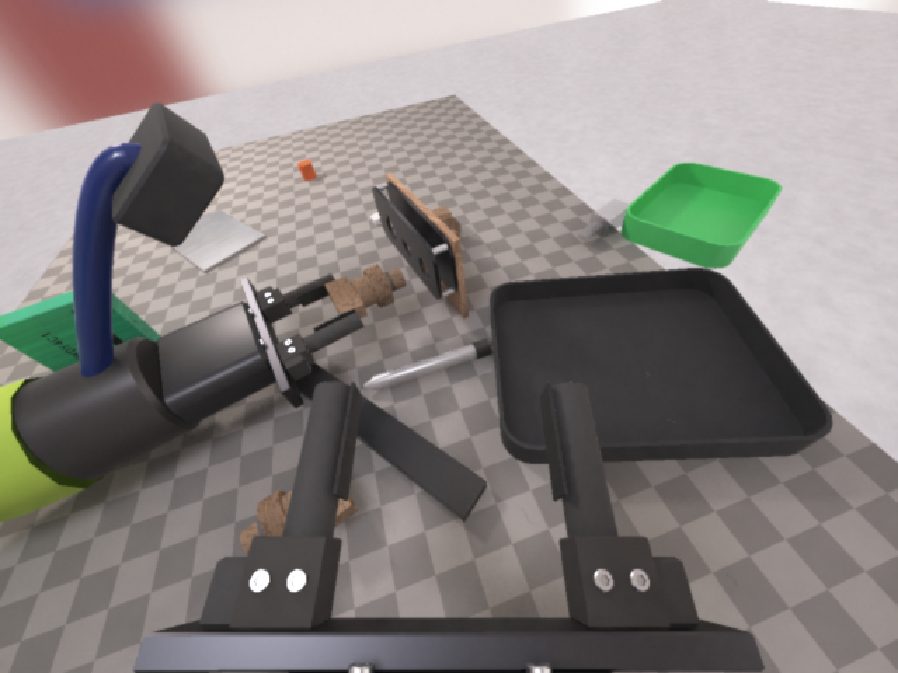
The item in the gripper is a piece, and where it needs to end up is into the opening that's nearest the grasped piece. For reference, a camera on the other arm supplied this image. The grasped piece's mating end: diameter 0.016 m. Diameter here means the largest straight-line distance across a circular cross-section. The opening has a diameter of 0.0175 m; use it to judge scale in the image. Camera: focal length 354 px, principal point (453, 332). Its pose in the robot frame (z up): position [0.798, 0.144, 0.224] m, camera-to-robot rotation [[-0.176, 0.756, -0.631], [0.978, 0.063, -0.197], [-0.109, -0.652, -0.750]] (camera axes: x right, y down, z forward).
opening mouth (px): (423, 268)
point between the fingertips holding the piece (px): (346, 298)
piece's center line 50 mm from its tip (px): (341, 301)
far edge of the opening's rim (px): (421, 269)
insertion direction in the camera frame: [0.87, -0.42, 0.24]
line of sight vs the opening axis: 76 deg
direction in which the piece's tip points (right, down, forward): [0.86, -0.42, 0.29]
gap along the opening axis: 18.7 mm
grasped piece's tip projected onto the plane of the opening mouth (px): (422, 268)
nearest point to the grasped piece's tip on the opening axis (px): (402, 277)
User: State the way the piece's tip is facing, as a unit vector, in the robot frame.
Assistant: [-0.65, 0.76, -0.04]
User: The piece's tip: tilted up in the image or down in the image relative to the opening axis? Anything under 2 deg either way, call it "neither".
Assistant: neither
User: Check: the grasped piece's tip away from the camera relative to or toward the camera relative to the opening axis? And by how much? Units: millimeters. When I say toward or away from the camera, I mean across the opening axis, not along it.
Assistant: Unclear from this view: somewhere between 1.0 mm toward and 18.0 mm away. I'd look again from closer, or from another side.
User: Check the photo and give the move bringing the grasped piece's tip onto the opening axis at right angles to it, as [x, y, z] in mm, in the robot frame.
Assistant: [2.5, 2.0, 1.8]
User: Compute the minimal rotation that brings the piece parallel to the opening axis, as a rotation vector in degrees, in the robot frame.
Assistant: [2, 2, -2]
